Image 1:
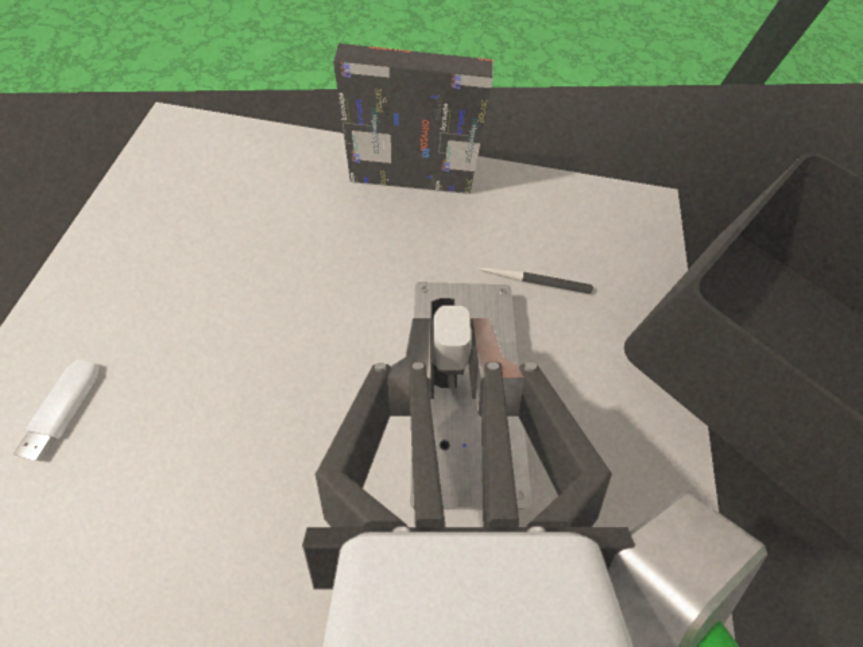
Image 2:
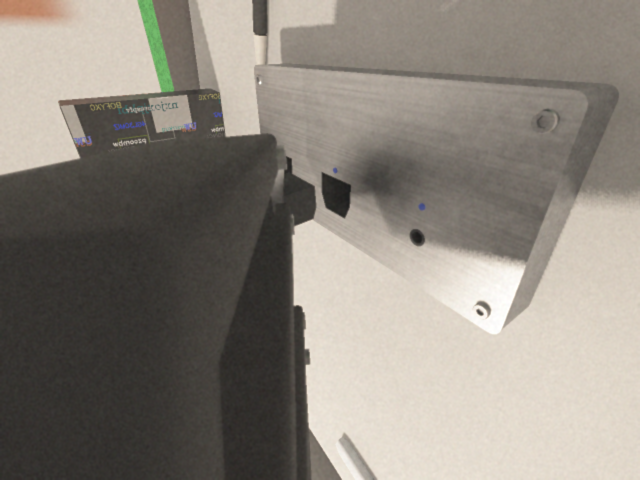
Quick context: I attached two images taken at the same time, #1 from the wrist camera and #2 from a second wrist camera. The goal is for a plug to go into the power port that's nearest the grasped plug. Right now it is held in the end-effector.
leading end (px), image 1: (449, 359)
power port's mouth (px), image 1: (443, 373)
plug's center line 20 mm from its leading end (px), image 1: (451, 343)
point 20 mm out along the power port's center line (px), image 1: (447, 359)
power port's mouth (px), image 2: (335, 196)
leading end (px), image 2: (303, 196)
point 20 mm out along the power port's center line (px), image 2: (289, 210)
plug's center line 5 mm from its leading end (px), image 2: (291, 200)
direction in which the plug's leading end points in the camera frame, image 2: [0.82, -0.35, 0.45]
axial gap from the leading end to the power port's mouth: 12.2 mm
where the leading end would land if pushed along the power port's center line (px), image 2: (330, 188)
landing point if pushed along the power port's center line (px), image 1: (447, 368)

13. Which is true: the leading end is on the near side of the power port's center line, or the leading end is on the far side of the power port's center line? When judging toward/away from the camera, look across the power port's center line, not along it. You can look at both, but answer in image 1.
far side

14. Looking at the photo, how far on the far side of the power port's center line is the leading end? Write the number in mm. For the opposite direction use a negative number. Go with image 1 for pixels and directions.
3.3

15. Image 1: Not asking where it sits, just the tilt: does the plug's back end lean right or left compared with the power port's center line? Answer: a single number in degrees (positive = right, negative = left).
-3.9

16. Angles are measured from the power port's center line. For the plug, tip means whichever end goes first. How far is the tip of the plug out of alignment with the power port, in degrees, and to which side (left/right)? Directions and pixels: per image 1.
3.9 degrees, right
